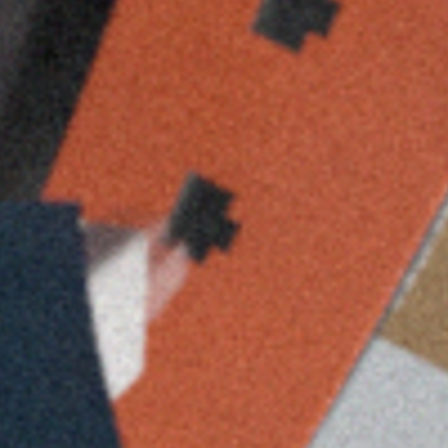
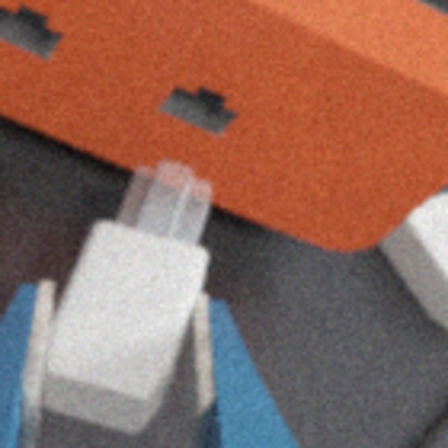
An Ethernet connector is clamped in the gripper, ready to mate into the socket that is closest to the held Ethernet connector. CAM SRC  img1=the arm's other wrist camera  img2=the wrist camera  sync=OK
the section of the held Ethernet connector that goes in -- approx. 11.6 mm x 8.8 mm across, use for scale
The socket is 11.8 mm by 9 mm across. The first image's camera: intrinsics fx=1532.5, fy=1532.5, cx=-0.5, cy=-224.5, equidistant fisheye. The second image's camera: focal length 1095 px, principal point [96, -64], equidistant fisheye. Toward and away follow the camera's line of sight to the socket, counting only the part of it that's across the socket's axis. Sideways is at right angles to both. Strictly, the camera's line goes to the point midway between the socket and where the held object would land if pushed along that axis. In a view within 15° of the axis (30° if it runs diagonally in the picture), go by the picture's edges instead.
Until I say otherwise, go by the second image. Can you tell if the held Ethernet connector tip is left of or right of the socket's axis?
Left
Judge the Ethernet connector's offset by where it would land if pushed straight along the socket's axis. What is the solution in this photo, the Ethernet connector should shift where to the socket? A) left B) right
B
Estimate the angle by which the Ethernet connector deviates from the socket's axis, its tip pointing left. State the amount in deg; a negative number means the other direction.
-9
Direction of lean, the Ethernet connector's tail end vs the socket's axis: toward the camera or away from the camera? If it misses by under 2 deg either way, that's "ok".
Toward
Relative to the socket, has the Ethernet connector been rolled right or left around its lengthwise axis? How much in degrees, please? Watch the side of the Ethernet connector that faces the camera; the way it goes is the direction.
Left, 23 deg
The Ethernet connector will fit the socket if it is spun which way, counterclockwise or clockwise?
clockwise
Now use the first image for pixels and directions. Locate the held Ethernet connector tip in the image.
[140, 256]
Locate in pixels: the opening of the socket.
[196, 218]
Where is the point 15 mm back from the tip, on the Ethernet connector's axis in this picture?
[93, 295]
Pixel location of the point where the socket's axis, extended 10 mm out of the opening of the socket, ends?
[164, 251]
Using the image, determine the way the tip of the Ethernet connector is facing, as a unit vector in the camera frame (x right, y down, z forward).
[0.41, 0.01, 0.91]
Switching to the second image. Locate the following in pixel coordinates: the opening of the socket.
[198, 111]
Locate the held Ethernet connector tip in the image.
[173, 187]
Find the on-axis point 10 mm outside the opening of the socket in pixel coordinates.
[193, 157]
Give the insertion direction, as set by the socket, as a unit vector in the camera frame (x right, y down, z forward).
[0.15, -0.61, 0.78]
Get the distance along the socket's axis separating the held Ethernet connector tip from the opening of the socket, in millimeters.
17 mm
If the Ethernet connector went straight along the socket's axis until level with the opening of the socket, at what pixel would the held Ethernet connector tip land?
[183, 110]
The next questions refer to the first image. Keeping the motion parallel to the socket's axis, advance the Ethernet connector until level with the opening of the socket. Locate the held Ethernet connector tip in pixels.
[194, 200]
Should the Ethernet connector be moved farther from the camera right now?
Yes
